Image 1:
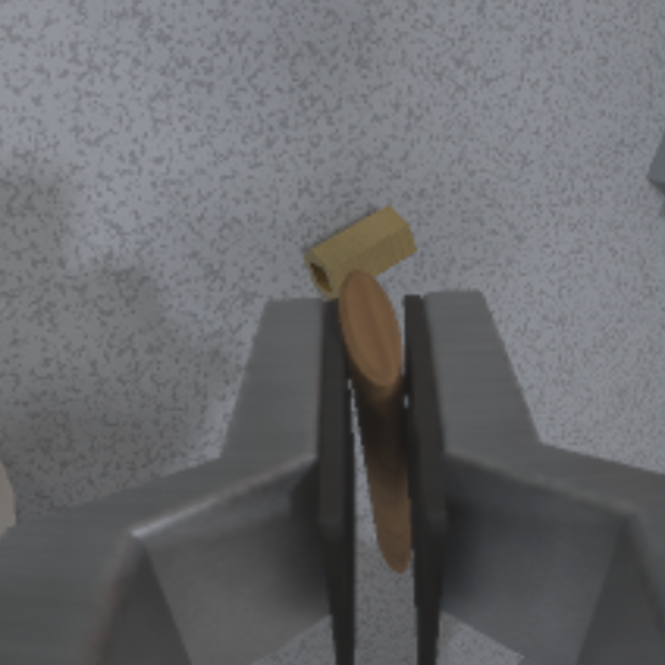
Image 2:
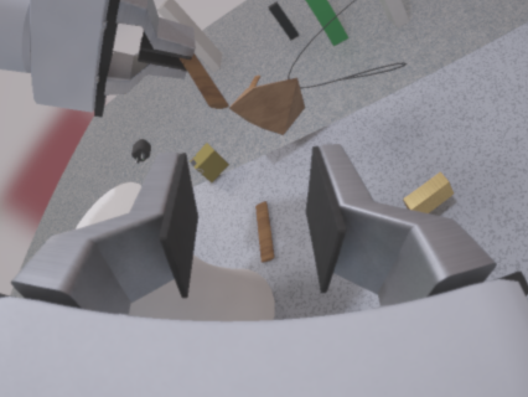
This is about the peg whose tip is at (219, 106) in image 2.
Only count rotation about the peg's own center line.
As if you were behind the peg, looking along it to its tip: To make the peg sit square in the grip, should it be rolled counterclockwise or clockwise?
Clockwise
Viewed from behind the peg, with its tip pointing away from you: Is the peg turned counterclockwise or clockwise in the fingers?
Counterclockwise
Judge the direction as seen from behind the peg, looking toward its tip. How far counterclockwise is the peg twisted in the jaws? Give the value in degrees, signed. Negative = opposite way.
11.0
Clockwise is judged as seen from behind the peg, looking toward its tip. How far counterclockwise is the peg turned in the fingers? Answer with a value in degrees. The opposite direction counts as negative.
11.0
